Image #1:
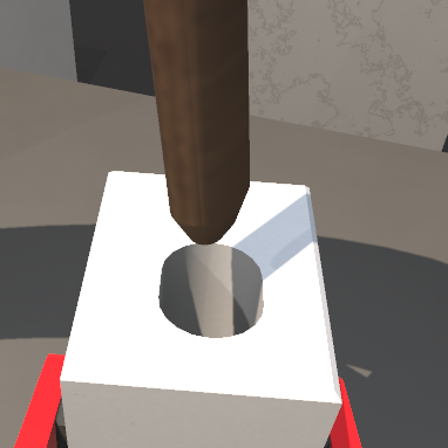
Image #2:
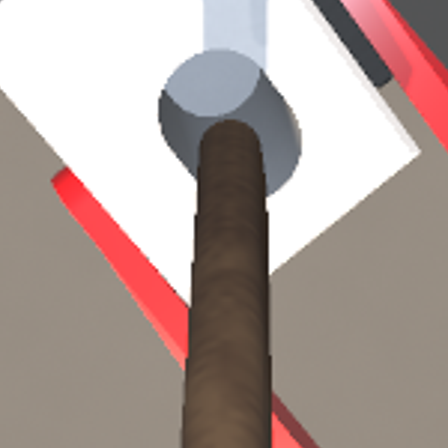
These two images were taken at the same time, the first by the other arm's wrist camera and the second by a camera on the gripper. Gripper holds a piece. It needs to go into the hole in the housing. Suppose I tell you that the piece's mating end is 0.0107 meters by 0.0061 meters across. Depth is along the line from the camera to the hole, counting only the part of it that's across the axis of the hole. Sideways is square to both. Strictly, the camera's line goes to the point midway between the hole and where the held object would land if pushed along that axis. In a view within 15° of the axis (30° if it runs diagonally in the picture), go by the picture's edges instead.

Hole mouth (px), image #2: (230, 128)
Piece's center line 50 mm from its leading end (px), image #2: (229, 413)
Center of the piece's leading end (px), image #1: (212, 227)
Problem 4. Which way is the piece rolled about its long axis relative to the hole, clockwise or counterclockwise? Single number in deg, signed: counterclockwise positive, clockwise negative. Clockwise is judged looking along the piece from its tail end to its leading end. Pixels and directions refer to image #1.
-29
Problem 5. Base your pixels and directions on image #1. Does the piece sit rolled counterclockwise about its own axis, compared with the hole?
No
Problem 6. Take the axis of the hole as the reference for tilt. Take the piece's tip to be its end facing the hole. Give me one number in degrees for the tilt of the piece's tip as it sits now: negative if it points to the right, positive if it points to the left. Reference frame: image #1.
-9°
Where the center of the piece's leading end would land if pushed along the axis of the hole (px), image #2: (224, 132)
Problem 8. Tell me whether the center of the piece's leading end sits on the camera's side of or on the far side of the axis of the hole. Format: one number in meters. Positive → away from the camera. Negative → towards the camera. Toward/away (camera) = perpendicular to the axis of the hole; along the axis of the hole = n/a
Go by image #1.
0.0000
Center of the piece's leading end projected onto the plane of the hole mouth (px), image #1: (205, 285)
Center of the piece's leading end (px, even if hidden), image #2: (233, 156)
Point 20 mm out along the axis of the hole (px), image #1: (232, 133)
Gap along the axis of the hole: 0.0086 m
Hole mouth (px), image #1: (211, 286)
